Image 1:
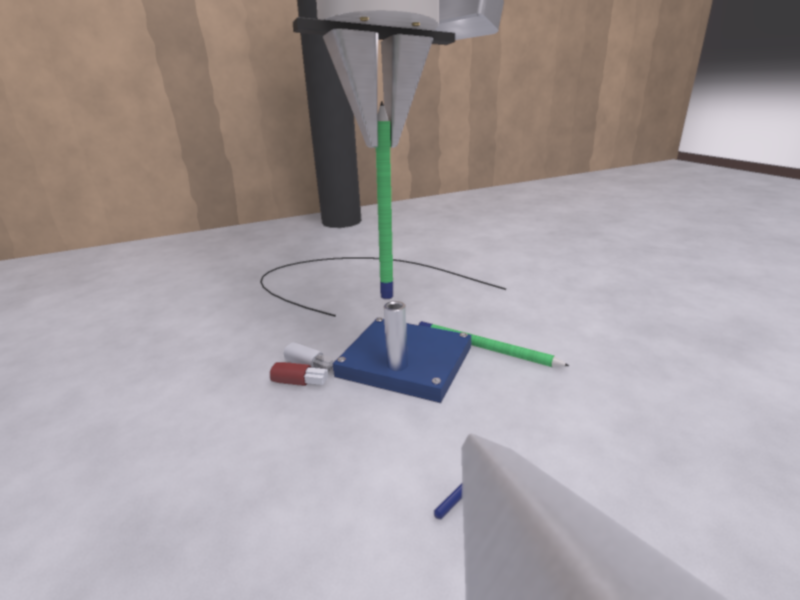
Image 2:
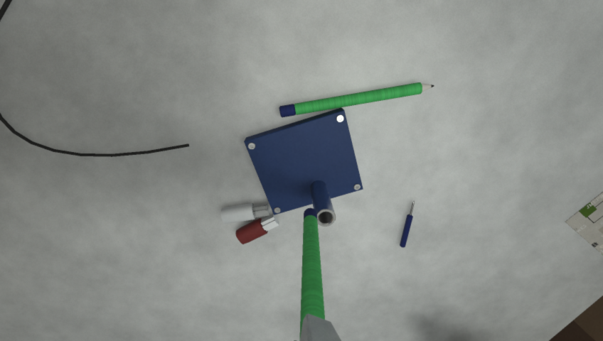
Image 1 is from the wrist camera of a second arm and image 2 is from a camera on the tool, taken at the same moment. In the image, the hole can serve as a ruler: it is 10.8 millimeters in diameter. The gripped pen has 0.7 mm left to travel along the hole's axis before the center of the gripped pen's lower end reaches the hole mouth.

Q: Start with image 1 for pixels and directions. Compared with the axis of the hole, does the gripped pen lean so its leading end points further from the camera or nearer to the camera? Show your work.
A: If it were straight, the gripped pen would be seen about 64° from end-on
It's seen about 71° from end-on
Its rear end leans 71 - 64 = 7° further from the camera, so its leading end points nearer to the camera
Answer: nearer
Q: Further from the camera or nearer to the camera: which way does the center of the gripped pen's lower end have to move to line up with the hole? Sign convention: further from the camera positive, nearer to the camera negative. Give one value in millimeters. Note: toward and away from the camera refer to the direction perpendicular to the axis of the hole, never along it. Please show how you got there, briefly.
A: Image 1: leading end at (387,297), hole at (394,305)
Image 2: leading end at (310,213), hole at (325,218)
Let g be the gap along the axis, d the offset away from image 1's camera, and s the offset to the right in image 1
s ≈ -5.2 mm
In image 1 it looks 6.2 mm out along the axis: 0.89 g + 0.46 d = 6.2
In image 2 it looks -6.1 mm out along the axis: 0.56 g - 0.72 d - 0.41 s = -6.1
Solving: g = 0.8 mm, d = 12.0 mm
Answer: -12.0
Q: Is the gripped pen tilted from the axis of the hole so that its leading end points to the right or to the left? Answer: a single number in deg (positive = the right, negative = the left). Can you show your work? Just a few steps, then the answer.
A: Leading end at (387,297)
50 mm back along its center line: (385,232)
If it were straight, that would be at (383,234)
The difference has a component of 2.2 px to the right
At about 1.4 px/mm, that's 2.2 / 1.4 = 1.6 mm
Its rear end leans asin(1.6 / 50) = 2° that way, so its leading end points to the left
Answer: -2
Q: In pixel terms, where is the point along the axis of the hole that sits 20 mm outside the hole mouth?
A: (393,280)
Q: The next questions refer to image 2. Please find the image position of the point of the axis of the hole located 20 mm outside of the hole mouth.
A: (329,233)
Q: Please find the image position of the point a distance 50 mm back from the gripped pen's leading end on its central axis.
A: (311,250)
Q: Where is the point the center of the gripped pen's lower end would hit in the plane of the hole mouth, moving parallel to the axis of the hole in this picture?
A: (310,212)
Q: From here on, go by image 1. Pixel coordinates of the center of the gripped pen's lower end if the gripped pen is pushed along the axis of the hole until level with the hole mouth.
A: (387,298)
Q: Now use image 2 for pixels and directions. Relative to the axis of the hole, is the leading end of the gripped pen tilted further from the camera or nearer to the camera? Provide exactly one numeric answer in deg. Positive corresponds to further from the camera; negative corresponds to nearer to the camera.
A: 8
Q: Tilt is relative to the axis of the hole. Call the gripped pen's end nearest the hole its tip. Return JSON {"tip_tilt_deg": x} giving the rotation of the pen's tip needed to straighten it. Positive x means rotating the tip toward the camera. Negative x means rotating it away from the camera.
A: {"tip_tilt_deg": 8}
